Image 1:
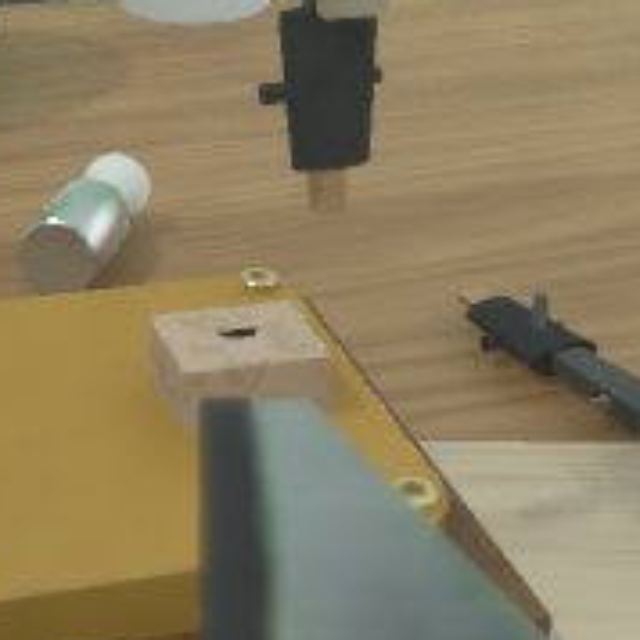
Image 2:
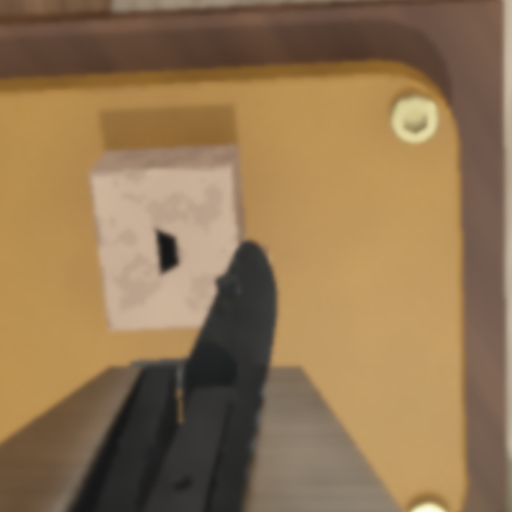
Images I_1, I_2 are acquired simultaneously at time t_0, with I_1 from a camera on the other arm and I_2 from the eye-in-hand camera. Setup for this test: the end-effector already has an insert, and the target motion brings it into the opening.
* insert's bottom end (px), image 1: (331, 211)
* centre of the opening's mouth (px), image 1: (238, 333)
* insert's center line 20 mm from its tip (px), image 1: (329, 51)
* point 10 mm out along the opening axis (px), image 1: (240, 262)
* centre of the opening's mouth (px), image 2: (167, 251)
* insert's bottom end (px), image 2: (261, 263)
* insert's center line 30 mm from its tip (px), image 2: (207, 468)
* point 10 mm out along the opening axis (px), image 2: (151, 288)
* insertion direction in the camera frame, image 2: [0.00, -0.26, 0.97]
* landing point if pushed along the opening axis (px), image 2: (277, 186)
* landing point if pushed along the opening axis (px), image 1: (326, 374)
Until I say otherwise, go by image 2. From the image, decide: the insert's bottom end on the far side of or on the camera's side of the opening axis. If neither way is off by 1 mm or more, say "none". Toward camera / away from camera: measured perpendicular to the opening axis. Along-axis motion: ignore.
camera's side
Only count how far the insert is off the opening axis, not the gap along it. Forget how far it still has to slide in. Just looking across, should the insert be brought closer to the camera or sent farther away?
farther away
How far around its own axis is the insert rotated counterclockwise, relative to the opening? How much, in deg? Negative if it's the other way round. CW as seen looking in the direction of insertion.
2
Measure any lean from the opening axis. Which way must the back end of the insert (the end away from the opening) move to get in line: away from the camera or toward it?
Toward it
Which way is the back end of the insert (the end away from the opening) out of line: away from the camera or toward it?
Away from the camera
